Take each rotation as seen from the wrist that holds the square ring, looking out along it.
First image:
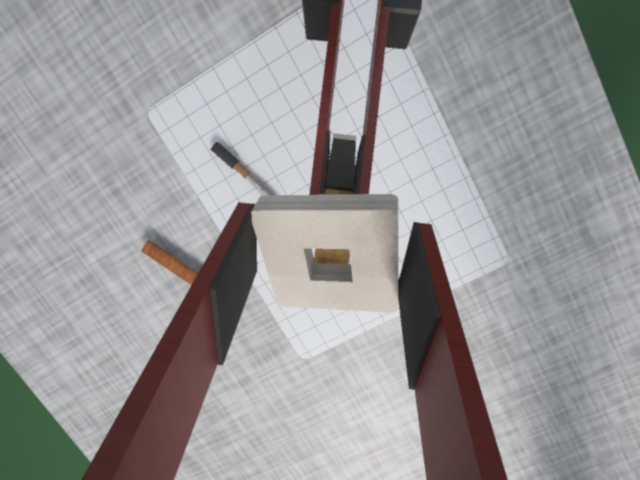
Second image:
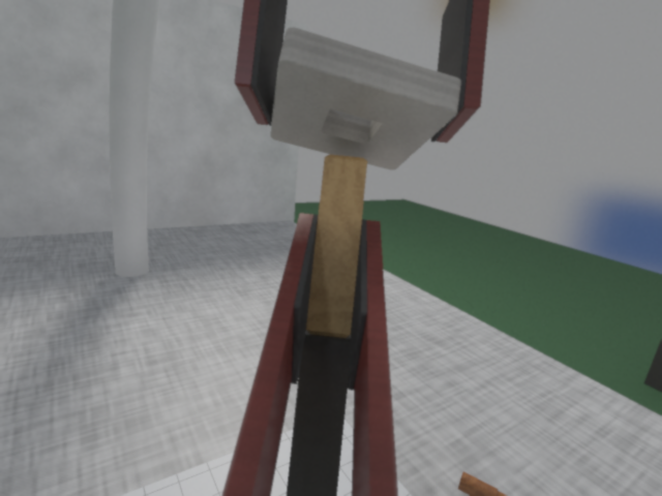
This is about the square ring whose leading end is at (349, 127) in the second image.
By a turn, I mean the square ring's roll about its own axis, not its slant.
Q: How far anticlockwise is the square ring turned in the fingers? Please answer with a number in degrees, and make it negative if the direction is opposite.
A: 11
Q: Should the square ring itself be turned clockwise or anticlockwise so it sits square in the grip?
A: clockwise
